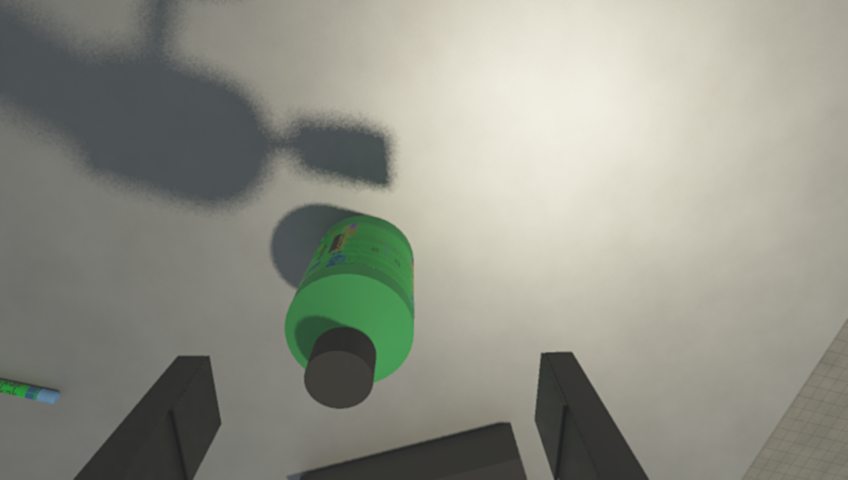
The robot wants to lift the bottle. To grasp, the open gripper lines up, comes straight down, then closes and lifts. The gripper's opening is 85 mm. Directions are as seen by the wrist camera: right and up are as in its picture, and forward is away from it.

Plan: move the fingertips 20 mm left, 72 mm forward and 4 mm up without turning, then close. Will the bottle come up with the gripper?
No.

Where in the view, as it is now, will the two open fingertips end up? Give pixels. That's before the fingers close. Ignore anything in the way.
[241, 326] and [449, 324]
